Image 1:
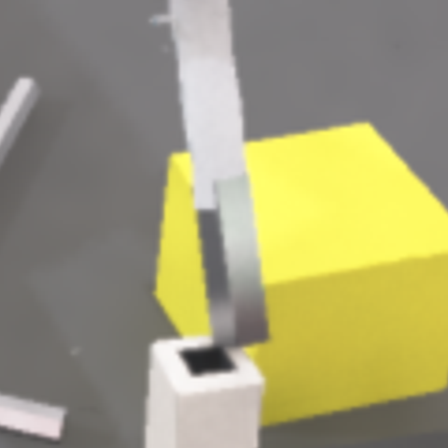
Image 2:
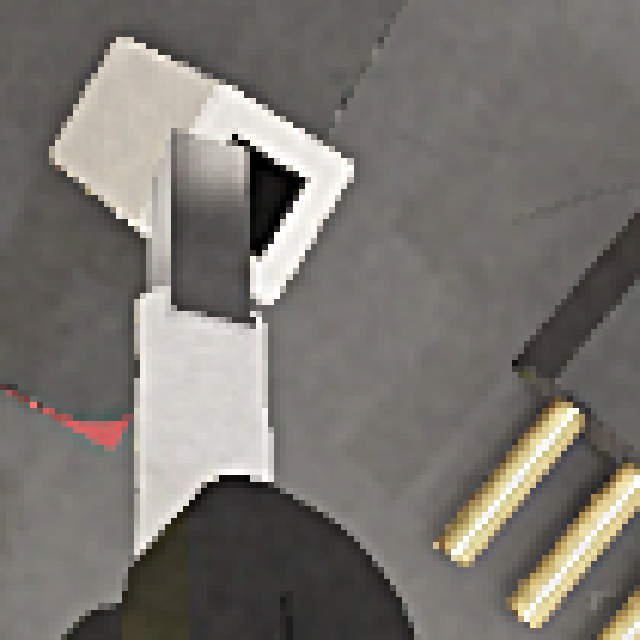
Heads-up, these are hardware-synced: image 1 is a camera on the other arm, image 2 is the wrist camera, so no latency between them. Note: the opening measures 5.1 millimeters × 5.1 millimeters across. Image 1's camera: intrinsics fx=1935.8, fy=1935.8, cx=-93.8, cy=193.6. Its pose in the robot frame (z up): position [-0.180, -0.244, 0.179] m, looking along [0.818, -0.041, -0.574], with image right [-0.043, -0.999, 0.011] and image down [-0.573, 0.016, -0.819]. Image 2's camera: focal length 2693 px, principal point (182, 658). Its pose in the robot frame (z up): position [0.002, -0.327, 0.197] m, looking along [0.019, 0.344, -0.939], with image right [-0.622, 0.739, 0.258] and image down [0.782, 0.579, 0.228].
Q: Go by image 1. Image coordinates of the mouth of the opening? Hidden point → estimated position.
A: (207, 360)

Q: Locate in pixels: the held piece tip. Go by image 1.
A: (241, 343)

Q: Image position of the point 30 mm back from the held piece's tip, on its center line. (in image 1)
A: (207, 71)

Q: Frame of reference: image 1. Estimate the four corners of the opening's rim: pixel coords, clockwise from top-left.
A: (177, 350), (221, 344), (237, 370), (192, 376)

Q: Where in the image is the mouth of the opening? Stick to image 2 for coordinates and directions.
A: (247, 197)

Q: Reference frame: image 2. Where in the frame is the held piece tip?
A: (196, 169)

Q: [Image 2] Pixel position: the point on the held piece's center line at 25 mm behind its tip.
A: (202, 425)

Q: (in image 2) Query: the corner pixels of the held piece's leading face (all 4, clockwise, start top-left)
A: (170, 126), (245, 146), (222, 211), (148, 192)

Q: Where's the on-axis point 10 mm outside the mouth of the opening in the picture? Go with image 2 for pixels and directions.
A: (289, 223)

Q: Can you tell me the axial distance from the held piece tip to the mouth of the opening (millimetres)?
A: 1.5 mm

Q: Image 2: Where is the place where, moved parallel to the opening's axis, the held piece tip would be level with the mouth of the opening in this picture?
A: (191, 166)

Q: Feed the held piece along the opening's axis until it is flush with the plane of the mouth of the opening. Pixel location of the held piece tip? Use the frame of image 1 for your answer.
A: (240, 355)

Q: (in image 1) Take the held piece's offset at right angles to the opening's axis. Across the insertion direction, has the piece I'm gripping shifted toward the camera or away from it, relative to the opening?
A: It has shifted away from the camera.

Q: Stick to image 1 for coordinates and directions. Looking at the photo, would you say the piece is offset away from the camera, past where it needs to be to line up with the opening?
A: Yes

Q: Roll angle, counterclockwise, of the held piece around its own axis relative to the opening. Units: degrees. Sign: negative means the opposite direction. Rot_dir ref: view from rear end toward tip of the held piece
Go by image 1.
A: 17.9

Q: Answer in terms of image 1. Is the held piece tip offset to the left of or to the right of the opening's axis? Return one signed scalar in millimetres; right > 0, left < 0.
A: 3.5

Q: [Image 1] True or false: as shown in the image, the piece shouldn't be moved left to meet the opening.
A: False

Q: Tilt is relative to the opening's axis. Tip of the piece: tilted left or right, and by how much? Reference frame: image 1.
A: Right by 12.0°

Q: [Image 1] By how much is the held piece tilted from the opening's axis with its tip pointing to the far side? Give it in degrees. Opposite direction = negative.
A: -22.7

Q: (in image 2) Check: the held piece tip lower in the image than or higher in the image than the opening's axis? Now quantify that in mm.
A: higher, 1.9 mm

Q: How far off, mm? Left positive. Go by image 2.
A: 3.4 mm

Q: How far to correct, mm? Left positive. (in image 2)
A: -3.4 mm
